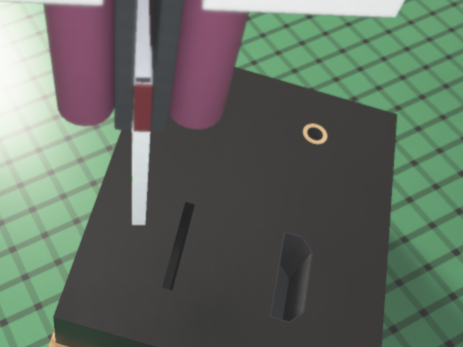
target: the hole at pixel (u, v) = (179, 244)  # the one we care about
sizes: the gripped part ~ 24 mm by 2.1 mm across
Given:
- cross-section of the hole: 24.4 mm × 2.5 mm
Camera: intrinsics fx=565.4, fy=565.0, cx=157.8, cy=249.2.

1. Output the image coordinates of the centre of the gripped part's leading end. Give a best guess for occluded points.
(138, 166)
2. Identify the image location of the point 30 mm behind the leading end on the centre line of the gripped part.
(141, 26)
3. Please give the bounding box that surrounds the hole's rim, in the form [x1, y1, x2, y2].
[161, 201, 195, 290]
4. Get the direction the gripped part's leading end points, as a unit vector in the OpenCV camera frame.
[-0.05, 0.47, 0.88]
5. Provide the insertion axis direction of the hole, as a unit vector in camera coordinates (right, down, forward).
[-0.13, 0.44, 0.89]
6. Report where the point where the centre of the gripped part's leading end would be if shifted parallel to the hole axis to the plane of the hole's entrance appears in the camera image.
(121, 259)
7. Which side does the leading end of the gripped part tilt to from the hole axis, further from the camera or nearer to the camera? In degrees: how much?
0°
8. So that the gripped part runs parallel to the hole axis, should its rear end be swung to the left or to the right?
right
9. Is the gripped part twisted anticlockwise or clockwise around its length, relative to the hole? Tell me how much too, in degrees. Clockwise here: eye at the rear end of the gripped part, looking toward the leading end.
anticlockwise, 16°
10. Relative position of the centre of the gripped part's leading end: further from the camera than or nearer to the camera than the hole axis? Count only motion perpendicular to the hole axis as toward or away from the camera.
nearer
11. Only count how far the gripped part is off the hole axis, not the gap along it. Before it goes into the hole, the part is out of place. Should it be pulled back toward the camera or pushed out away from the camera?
Pushed out
